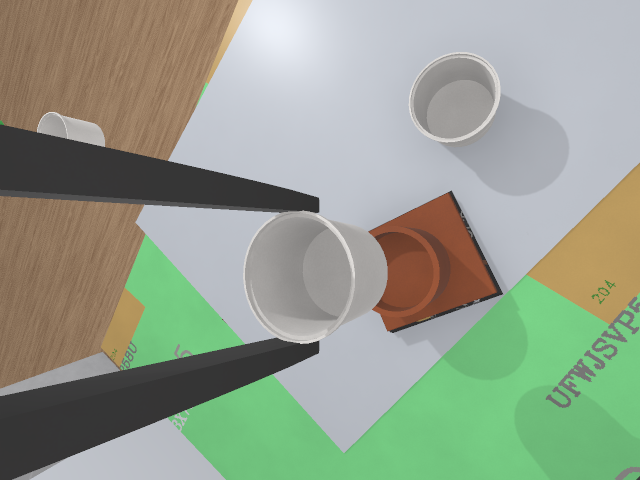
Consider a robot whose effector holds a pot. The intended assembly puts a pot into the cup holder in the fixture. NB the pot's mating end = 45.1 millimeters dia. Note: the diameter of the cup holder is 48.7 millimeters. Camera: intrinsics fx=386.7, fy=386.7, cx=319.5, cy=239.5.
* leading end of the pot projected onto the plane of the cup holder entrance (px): [383, 263]
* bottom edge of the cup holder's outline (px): [401, 311]
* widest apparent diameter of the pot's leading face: 95 px
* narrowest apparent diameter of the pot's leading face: 85 px
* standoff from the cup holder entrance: 0.0624 m

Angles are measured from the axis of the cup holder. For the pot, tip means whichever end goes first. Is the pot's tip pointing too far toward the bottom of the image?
Yes
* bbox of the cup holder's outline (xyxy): [355, 231, 433, 311]
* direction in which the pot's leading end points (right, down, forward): [0.49, 0.02, 0.87]

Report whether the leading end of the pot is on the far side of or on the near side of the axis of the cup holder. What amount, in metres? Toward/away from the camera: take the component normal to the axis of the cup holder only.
0.0048 m to the far side

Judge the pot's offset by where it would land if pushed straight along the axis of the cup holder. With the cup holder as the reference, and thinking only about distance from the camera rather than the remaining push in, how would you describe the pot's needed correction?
Closer to the camera
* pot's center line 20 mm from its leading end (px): [321, 273]
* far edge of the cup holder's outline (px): [356, 279]
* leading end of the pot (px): [342, 271]
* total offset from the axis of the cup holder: 0.0076 m
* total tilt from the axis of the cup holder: 3°
